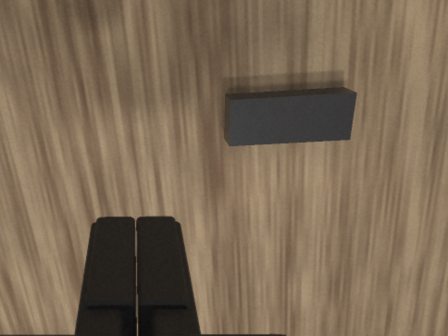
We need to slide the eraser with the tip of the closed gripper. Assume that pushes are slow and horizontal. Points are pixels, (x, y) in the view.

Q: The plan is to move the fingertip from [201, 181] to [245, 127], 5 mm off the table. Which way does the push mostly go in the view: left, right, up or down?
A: up

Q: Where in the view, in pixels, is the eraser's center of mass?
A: [286, 116]

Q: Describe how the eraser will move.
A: It slides, and turns clockwise by about 35° (seen from above).
